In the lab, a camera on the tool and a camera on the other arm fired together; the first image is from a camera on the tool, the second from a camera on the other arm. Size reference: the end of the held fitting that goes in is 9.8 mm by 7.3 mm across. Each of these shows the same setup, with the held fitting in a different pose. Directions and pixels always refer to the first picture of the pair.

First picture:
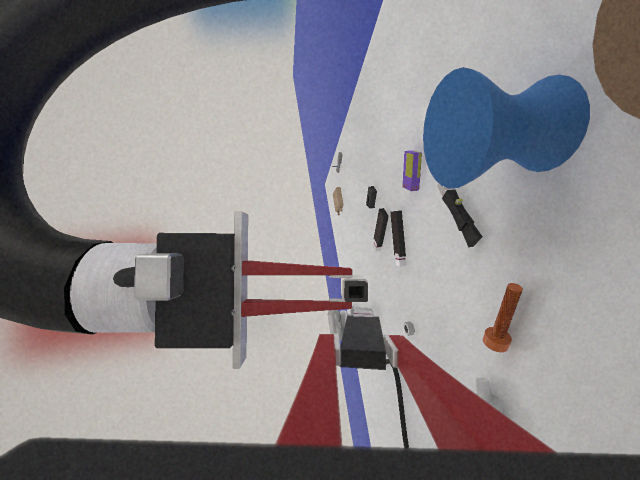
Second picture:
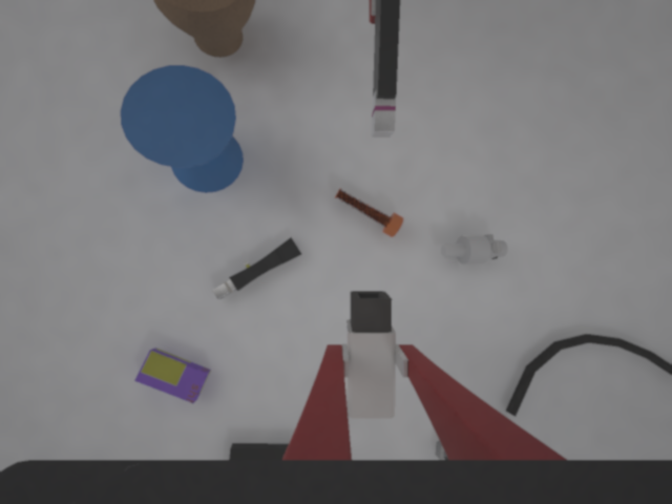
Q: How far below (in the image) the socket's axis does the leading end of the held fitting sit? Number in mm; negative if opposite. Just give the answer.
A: 4.2

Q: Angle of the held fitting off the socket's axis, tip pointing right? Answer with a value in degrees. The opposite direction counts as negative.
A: 6.5

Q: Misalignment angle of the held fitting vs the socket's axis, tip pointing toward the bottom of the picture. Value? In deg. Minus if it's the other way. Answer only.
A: -0.7

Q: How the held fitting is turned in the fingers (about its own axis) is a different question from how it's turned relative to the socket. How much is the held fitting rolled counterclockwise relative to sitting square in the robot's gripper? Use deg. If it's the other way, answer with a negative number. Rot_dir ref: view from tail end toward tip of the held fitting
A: 0.0

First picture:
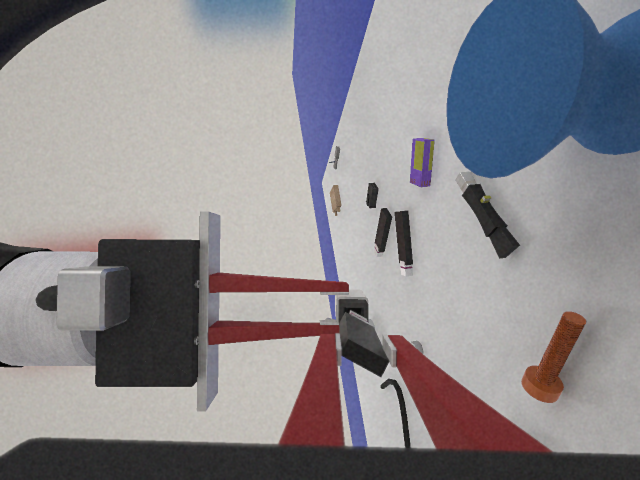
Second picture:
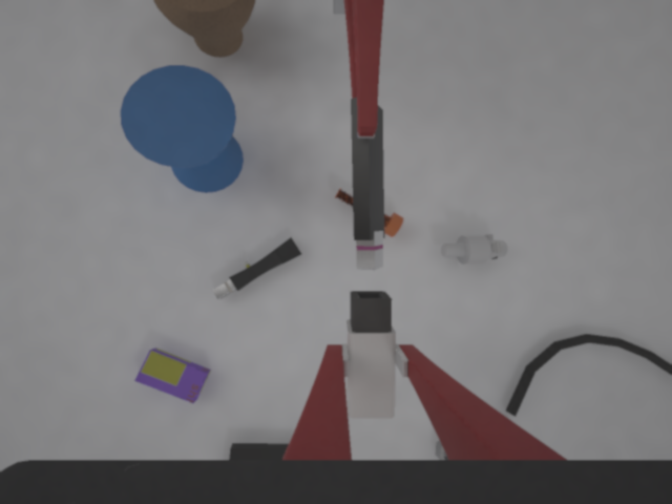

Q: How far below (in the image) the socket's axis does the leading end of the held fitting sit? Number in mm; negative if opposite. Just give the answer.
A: 0.2

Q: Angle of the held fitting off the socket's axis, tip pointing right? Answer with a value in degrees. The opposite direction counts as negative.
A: 1.9

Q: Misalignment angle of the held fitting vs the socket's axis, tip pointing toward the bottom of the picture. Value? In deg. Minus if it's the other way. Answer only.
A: 1.5

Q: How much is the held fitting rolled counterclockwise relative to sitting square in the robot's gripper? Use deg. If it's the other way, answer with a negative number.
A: -26.9

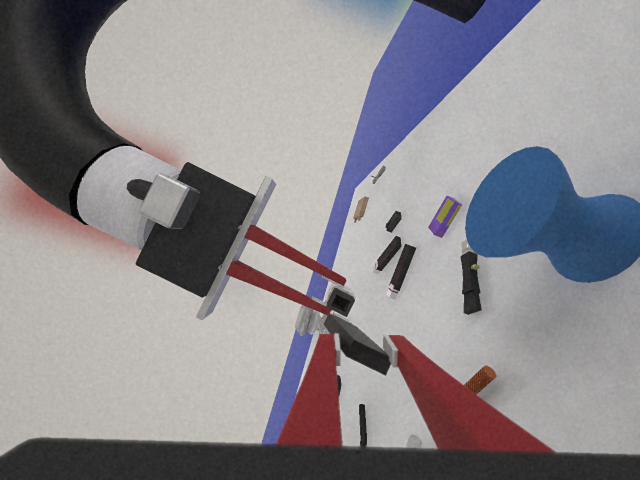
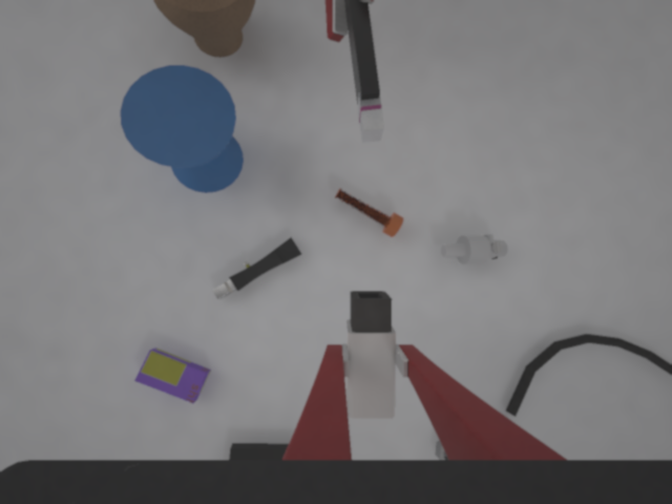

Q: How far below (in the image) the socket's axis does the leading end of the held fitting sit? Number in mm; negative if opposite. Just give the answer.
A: -2.2

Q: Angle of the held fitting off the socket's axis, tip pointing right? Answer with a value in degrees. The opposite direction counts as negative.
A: -10.3

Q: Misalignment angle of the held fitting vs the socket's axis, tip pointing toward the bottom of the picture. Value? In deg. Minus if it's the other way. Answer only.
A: 2.2

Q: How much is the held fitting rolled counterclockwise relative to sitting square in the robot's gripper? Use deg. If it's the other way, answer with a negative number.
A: -26.7
